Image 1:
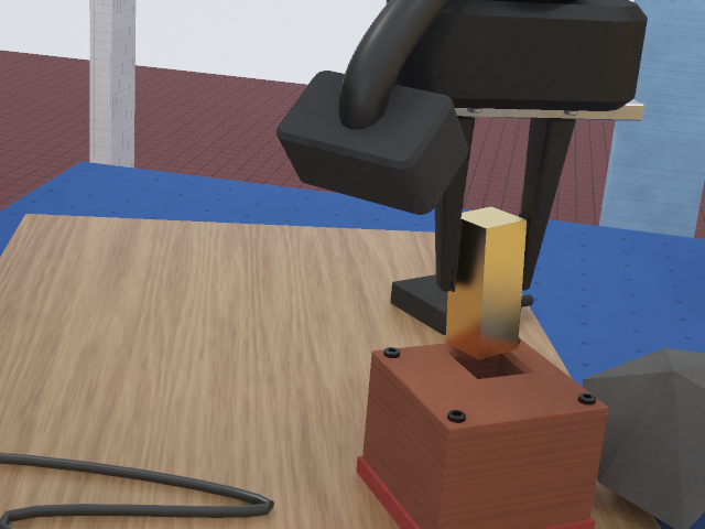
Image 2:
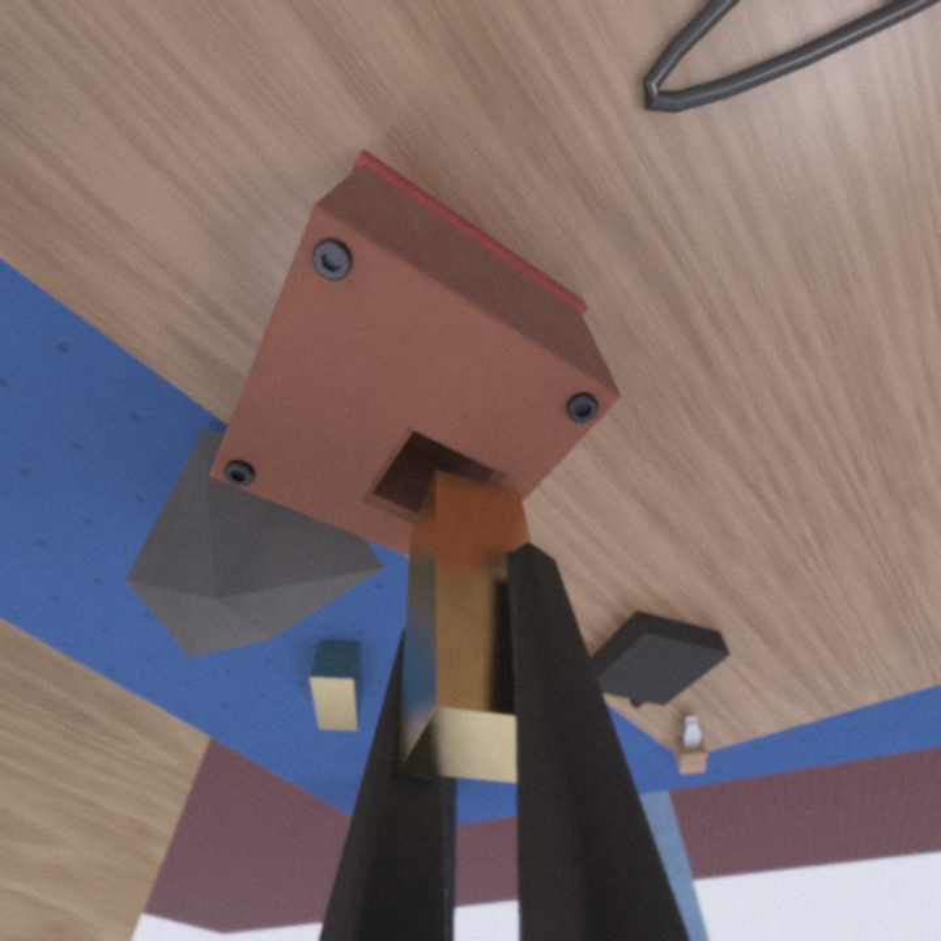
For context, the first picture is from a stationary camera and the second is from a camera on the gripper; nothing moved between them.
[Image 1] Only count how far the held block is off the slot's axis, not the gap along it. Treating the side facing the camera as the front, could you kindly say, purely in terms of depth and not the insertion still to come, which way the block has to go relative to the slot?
Toward the front

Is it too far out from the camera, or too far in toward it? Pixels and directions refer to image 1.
Too far out from the camera, 7.6 mm.

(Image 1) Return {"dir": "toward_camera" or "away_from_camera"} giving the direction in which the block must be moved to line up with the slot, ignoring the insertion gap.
{"dir": "toward_camera"}

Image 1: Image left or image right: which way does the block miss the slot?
Image left

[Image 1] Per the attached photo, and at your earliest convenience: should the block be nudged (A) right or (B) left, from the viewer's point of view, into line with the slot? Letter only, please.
A

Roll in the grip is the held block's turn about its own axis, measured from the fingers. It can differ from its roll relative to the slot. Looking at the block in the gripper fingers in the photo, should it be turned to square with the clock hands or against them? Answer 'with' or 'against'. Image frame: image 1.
with

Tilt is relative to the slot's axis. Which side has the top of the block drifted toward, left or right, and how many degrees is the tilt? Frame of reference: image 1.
Left, 4°

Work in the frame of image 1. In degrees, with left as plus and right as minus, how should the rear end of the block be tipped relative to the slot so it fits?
-4°

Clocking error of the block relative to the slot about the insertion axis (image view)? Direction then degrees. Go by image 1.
CCW 12 deg

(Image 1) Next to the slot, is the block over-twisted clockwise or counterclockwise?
counterclockwise
